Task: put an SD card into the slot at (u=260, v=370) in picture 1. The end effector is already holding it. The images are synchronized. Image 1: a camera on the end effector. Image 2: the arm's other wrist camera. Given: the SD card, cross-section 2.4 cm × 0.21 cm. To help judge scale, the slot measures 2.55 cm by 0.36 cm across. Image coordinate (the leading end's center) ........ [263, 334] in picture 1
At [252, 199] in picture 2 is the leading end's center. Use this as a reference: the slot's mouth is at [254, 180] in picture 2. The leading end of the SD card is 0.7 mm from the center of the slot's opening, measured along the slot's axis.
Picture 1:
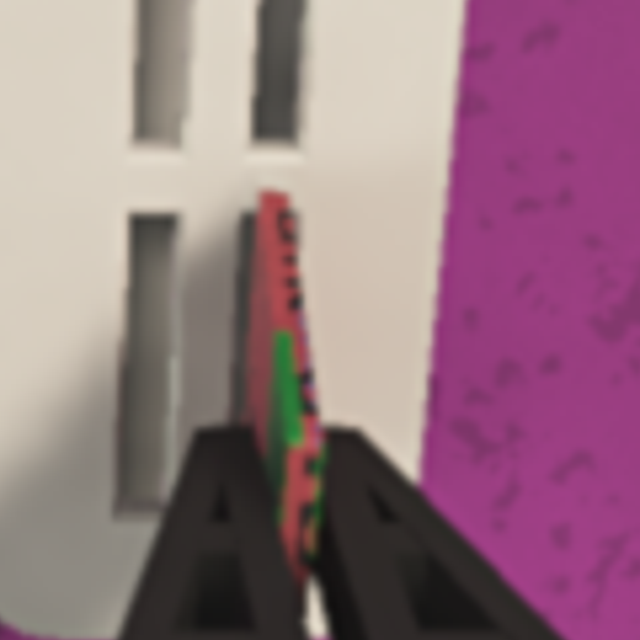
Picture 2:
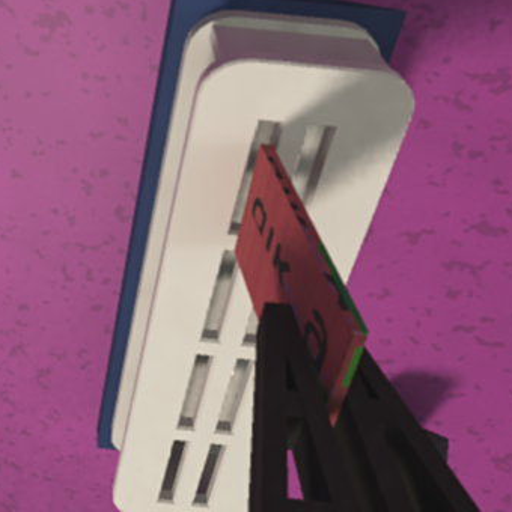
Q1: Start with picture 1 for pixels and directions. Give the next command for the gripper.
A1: Swing the SD card's back end 5.0° right, pivoting on its leading end. Move the SD card 0.9 mm left and 3.3 mm away from the camera. Then push it straight in.
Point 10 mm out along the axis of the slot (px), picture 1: [279, 441]
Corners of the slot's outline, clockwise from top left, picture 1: [246, 216], [295, 216], [274, 516], [228, 516]
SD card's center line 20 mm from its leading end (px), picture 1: [279, 493]
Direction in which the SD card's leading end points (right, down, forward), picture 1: [0.08, -0.43, 0.90]
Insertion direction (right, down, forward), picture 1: [0.00, -0.39, 0.92]
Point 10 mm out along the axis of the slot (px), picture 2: [270, 230]
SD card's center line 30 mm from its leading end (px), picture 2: [329, 383]
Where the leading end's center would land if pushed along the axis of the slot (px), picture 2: [251, 195]
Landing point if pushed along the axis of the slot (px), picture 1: [262, 329]
